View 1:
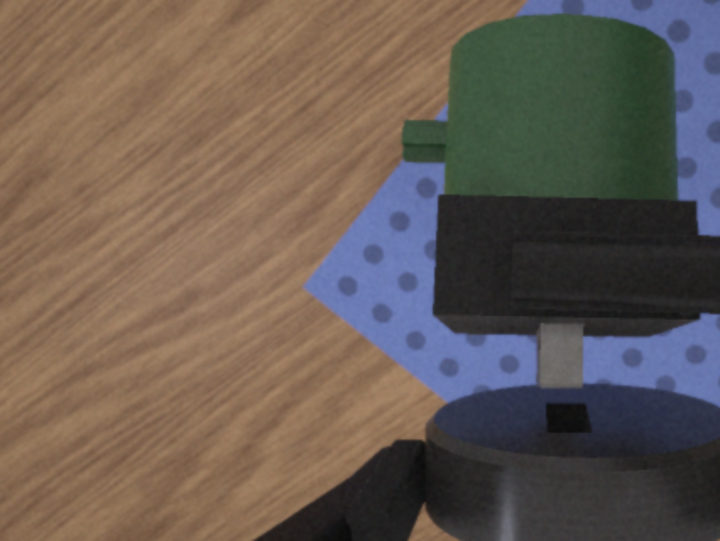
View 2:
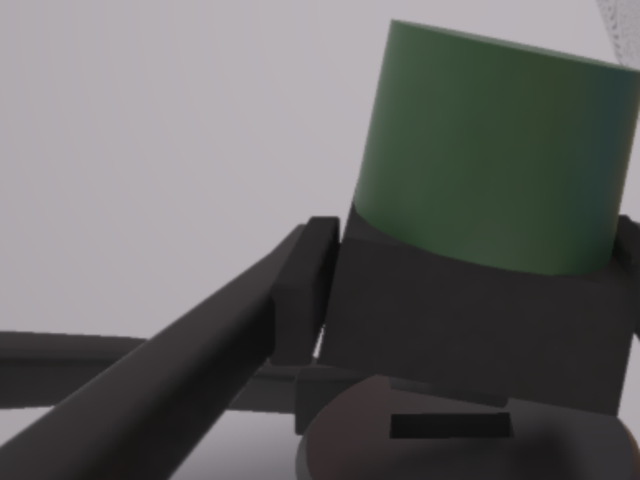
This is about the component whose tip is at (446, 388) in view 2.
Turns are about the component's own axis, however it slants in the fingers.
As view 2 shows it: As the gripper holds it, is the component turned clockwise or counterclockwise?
Counterclockwise
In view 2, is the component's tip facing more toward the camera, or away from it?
Away
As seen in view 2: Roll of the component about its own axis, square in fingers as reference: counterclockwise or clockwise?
Counterclockwise
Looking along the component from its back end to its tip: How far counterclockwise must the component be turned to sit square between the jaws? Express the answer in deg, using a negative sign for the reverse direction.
-2
